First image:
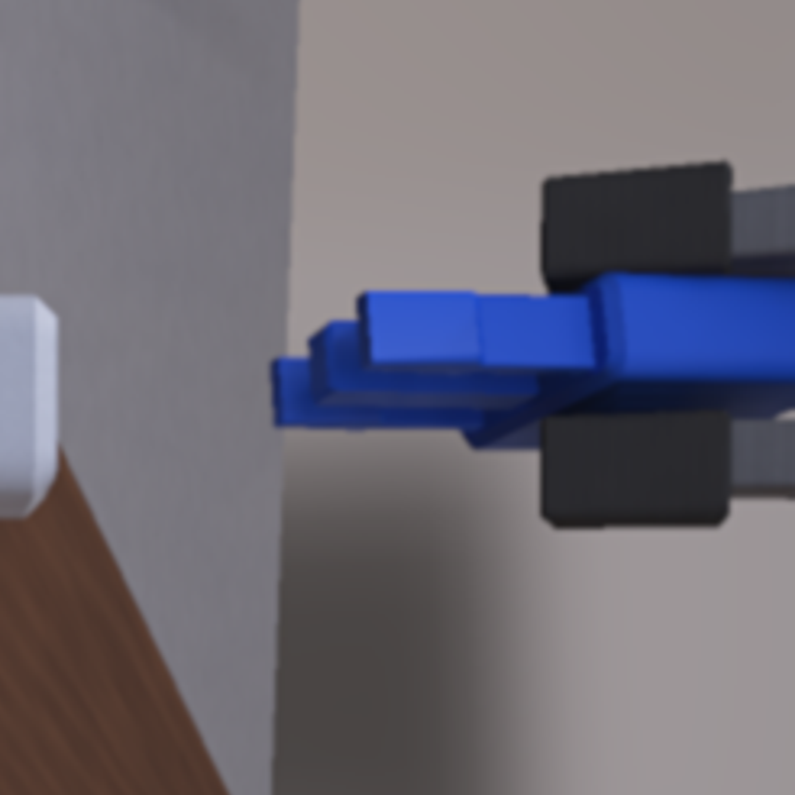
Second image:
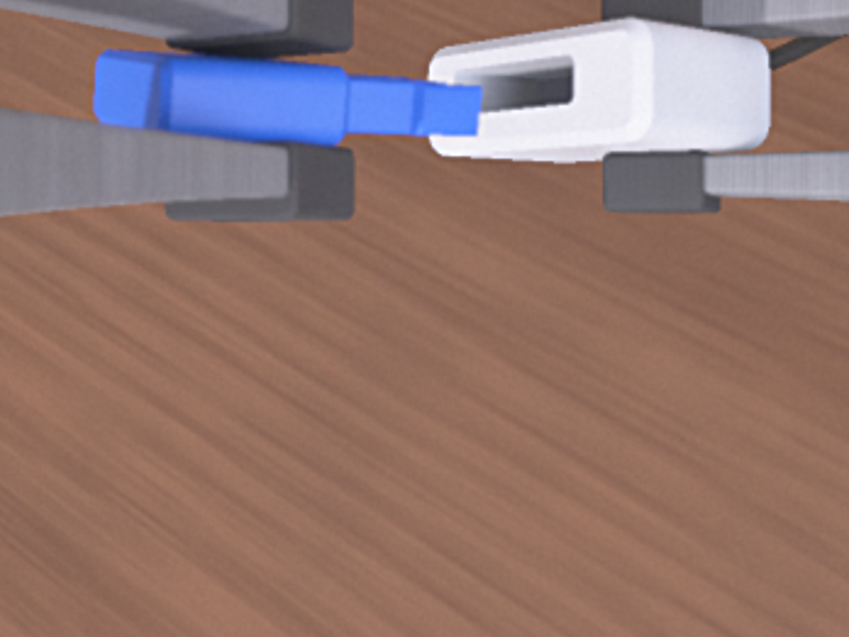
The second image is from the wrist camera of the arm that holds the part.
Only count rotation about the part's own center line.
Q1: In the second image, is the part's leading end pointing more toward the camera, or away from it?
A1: Away
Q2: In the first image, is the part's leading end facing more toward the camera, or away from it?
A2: Toward
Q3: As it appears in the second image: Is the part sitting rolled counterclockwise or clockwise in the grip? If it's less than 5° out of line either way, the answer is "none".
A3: Clockwise
